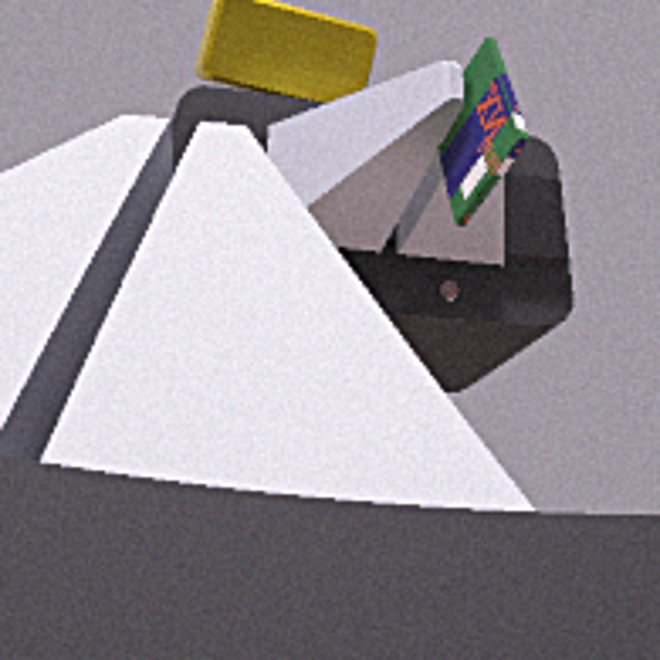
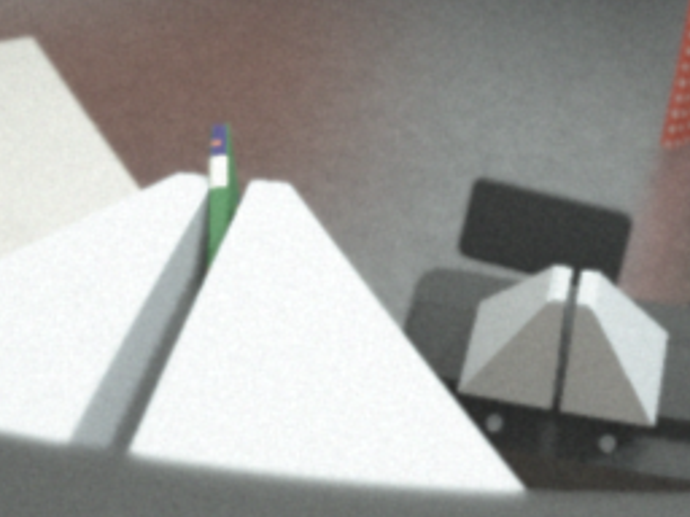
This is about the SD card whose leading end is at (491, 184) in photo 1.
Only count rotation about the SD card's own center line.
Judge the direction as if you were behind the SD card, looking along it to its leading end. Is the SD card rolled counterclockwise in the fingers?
yes

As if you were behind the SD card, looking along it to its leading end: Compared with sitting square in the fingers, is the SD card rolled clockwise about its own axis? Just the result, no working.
no
